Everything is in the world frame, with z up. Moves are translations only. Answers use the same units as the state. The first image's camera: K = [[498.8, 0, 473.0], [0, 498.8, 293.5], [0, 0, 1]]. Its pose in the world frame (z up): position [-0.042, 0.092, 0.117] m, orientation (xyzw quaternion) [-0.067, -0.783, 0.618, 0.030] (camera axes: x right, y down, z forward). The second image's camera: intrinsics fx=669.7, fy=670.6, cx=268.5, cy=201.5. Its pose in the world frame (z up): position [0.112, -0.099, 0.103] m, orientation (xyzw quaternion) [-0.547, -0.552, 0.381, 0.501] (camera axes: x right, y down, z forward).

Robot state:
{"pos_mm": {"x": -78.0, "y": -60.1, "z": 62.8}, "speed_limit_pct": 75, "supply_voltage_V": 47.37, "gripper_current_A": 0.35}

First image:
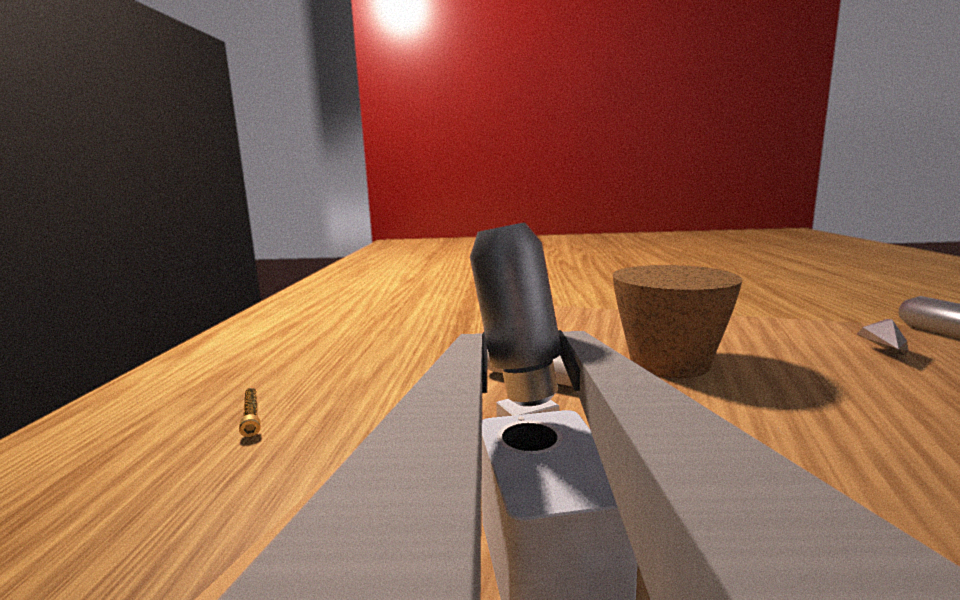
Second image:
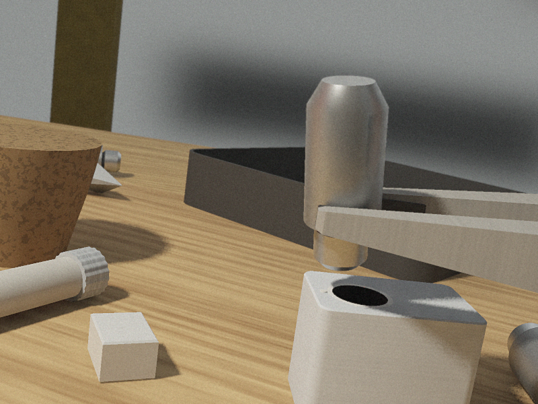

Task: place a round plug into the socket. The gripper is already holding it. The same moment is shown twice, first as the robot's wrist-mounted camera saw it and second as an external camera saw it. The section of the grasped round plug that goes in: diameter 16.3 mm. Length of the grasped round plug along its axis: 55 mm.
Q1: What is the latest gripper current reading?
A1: 0.35 A
